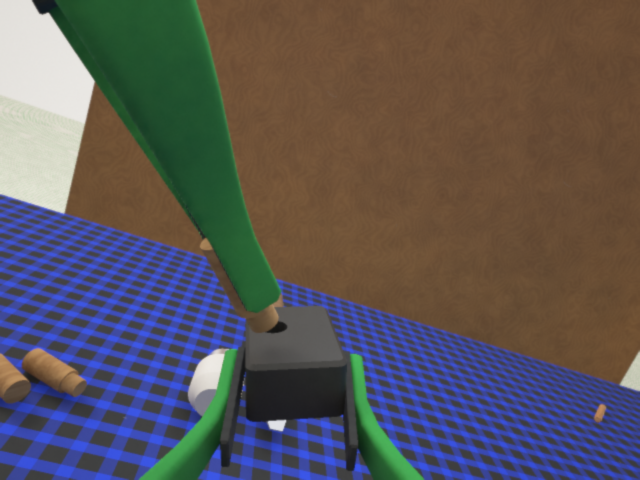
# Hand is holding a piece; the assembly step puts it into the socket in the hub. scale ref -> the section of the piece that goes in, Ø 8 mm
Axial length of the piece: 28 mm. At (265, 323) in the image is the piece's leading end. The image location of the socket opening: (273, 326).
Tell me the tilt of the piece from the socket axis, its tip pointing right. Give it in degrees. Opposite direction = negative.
+22.8
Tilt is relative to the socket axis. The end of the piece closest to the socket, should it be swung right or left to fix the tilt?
It should be swung left.
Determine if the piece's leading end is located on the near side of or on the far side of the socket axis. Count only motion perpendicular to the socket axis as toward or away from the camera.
Near side
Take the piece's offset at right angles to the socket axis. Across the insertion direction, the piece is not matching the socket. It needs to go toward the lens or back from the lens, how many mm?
Back from the lens, 10.8 mm.
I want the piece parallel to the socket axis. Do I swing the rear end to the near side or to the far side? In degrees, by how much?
Far side, 10.7°
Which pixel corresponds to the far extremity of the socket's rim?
(273, 320)
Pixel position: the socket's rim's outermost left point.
(258, 327)
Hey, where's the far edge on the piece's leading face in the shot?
(264, 315)
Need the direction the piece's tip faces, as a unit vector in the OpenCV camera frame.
[0.34, 0.82, 0.45]
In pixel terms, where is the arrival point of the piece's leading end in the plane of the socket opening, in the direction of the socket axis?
(265, 344)
